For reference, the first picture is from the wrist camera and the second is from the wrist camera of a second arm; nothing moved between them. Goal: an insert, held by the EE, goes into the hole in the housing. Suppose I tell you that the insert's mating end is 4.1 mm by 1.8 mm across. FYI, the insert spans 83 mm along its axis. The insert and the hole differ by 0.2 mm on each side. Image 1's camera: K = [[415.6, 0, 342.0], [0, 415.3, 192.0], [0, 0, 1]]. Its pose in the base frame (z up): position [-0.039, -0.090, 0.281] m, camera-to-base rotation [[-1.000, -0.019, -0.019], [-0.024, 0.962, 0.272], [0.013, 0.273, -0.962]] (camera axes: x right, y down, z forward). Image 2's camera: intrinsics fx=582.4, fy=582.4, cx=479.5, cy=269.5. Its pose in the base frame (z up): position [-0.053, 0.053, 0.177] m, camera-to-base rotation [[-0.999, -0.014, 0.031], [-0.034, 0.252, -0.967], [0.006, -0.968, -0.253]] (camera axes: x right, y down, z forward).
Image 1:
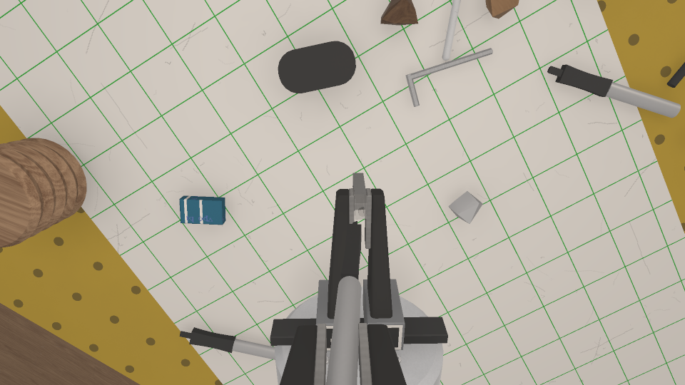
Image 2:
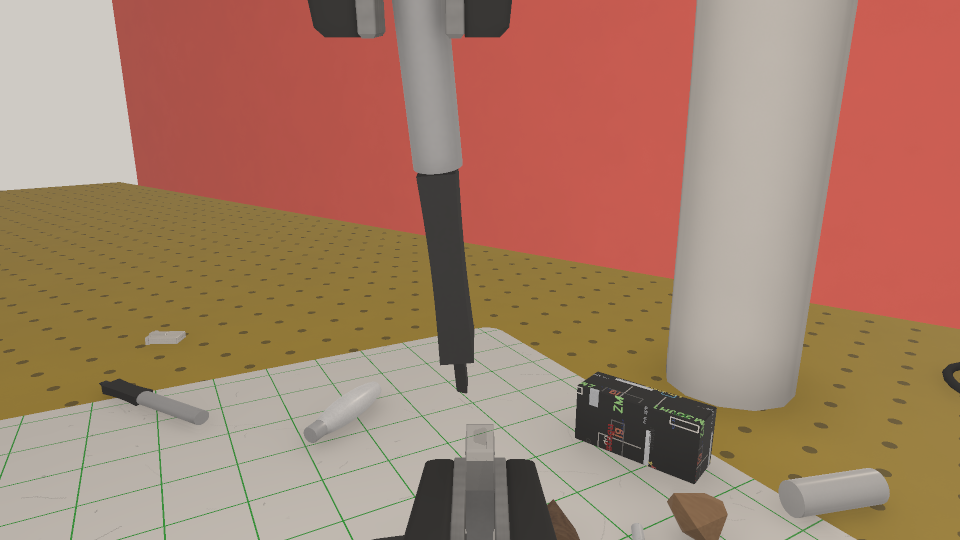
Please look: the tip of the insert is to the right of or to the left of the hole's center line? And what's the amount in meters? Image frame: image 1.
Left, 0.0029 m
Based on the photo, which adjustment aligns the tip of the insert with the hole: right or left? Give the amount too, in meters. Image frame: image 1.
Right, 0.0029 m
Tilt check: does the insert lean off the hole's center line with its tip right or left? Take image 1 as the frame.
Right
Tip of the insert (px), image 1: (355, 225)
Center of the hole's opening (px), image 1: (361, 211)
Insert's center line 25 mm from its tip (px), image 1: (351, 264)
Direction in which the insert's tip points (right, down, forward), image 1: [0.07, -0.43, 0.90]
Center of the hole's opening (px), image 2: (480, 436)
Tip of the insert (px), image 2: (462, 386)
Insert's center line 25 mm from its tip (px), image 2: (447, 246)
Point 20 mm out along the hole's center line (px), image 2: (480, 335)
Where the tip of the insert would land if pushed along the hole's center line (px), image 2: (463, 437)
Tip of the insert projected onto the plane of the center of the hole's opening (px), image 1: (354, 212)
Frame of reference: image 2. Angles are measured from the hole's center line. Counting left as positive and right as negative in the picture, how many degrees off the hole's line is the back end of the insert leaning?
5°
